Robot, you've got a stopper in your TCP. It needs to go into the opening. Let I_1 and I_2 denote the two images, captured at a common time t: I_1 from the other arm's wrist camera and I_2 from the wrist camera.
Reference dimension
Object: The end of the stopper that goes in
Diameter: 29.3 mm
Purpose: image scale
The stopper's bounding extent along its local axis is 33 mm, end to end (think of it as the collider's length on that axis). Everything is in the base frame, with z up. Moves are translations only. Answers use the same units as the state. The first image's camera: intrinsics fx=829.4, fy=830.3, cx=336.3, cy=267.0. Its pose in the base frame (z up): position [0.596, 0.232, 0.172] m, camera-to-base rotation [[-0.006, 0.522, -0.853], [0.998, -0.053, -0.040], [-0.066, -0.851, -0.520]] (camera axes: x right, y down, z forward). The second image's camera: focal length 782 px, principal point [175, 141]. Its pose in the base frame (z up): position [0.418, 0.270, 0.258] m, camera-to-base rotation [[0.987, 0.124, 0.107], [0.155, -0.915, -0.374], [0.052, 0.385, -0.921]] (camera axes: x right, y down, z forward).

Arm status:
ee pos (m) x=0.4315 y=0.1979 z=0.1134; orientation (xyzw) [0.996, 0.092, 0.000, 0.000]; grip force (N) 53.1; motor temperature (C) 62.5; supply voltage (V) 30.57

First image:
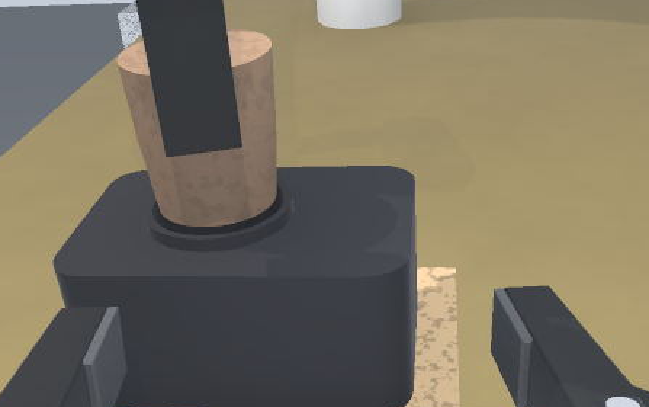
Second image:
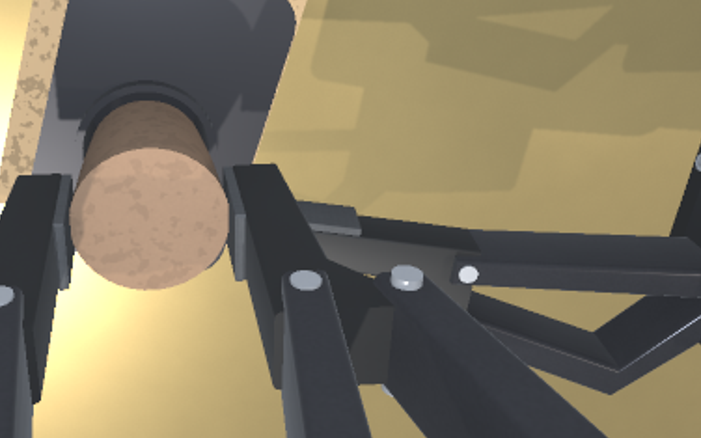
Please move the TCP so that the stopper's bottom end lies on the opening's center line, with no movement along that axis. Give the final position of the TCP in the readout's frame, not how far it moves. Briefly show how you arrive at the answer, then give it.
Now at x=0.4315 y=0.1979 z=0.1134
Move by x=-0.0001 y=-0.0001 z=0.0000
x: 0.4315 - 0.0001 = 0.4314
y: 0.1979 - 0.0001 = 0.1978
z: 0.1134 + 0.0000 = 0.1134
=> x=0.4314 y=0.1978 z=0.1134
